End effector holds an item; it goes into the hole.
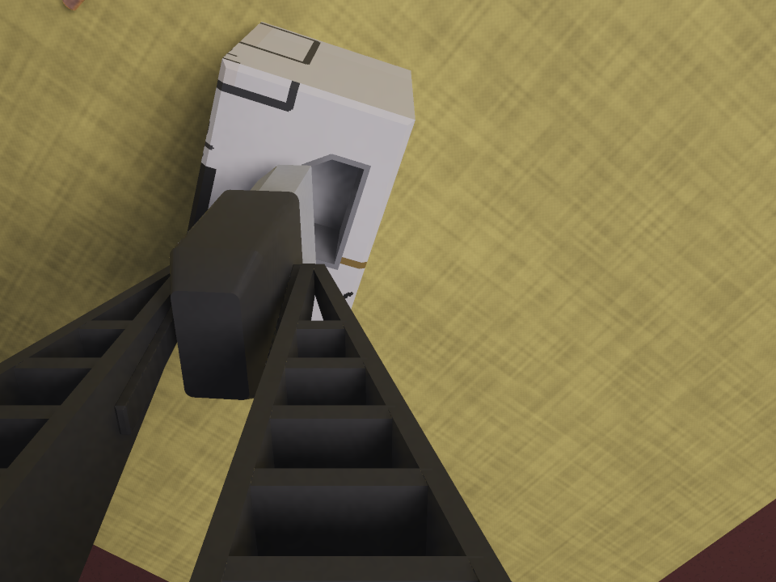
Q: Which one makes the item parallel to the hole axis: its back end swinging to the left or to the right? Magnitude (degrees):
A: right, 5°

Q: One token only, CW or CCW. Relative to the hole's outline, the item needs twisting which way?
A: CW

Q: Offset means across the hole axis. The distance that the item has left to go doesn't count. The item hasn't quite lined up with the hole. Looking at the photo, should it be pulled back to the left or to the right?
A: It should be pulled back to the right.

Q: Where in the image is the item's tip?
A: (287, 218)

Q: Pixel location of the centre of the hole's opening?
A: (322, 210)

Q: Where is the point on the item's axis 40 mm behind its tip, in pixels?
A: (228, 318)

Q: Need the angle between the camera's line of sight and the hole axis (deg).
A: 23°

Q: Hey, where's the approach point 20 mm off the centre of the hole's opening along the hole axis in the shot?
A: (313, 253)

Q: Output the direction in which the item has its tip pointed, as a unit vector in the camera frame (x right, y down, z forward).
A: [0.09, -0.45, 0.89]

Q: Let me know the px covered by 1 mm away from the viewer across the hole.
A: 4.5

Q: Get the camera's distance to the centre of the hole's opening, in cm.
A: 14.9 cm

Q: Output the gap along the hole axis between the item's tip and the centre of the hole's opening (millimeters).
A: 8 mm

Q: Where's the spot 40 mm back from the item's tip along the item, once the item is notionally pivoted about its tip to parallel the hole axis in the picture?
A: (251, 326)

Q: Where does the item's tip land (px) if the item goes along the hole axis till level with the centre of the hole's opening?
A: (292, 202)

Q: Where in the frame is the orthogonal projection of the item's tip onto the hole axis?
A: (319, 226)
